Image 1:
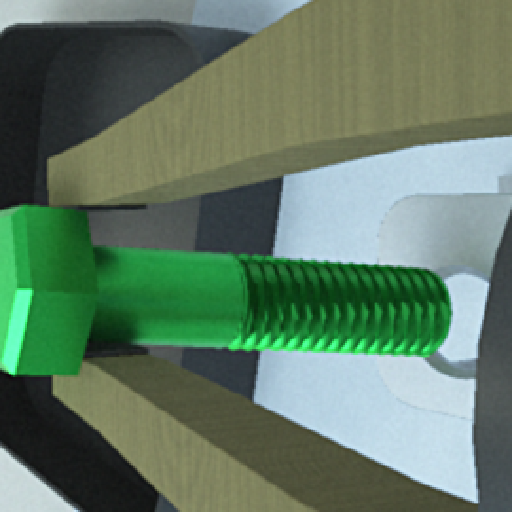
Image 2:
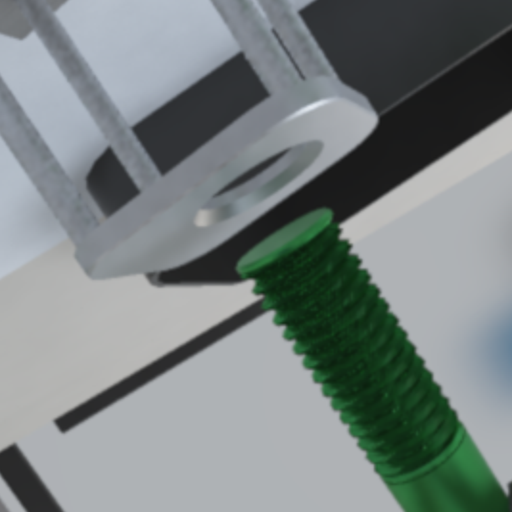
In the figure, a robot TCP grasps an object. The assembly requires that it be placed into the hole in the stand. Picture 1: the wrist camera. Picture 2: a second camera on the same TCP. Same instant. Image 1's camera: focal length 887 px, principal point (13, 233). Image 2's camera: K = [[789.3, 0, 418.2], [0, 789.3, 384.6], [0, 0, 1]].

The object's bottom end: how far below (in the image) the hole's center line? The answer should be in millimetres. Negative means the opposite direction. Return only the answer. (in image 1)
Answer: -3

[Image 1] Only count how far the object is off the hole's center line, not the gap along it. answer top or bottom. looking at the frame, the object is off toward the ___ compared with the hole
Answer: top

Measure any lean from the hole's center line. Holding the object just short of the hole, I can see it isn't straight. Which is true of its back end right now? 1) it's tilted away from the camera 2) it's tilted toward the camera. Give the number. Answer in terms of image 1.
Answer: 1

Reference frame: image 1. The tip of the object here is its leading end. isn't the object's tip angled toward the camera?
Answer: yes

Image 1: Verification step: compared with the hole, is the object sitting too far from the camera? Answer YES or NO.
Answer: YES

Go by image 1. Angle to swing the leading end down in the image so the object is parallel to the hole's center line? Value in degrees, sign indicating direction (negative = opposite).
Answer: -7.6

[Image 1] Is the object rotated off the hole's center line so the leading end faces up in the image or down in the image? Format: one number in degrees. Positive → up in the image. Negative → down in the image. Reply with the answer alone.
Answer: -7.6
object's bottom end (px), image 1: (422, 312)
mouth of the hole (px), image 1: (458, 322)
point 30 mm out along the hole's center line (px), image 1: (367, 332)
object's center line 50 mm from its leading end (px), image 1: (215, 300)
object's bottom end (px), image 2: (282, 236)
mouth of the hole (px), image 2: (260, 184)
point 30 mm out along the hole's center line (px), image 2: (357, 335)
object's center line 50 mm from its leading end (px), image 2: (424, 454)
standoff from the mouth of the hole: 9 mm
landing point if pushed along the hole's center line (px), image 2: (253, 193)
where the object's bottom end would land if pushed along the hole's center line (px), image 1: (447, 309)
